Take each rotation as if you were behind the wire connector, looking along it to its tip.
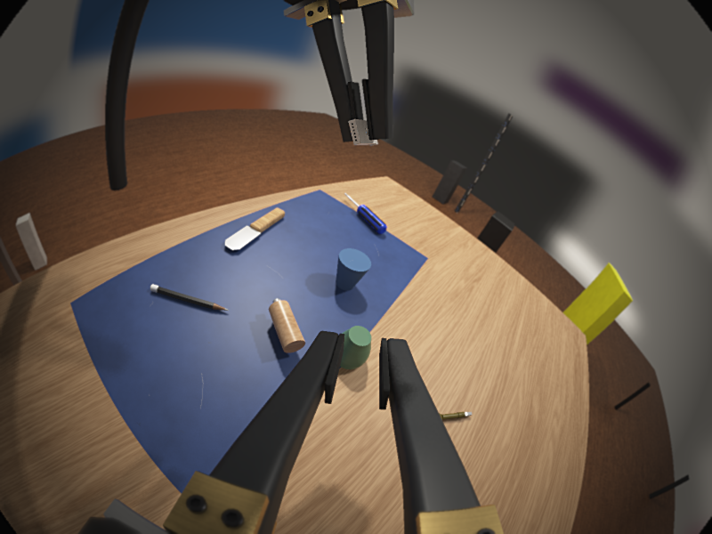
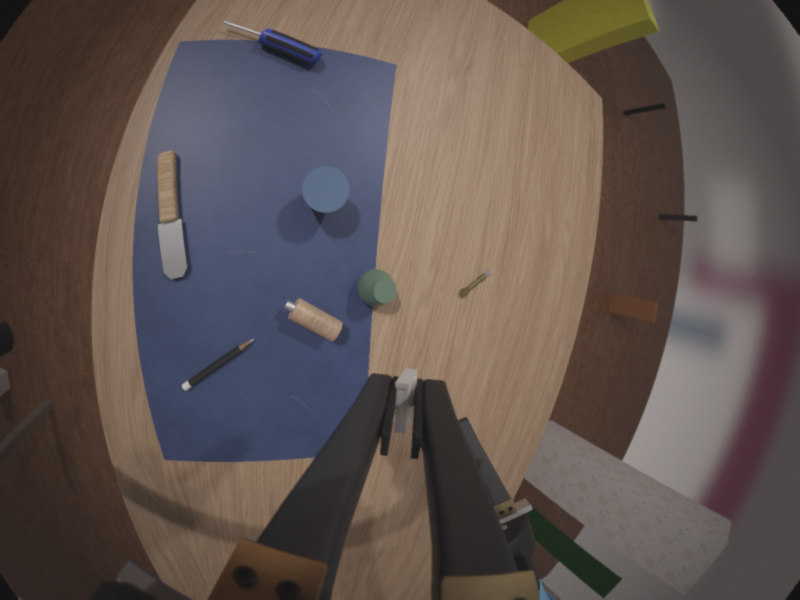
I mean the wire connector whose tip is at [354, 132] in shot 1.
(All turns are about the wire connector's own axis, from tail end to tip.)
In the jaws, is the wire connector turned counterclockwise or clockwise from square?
Clockwise
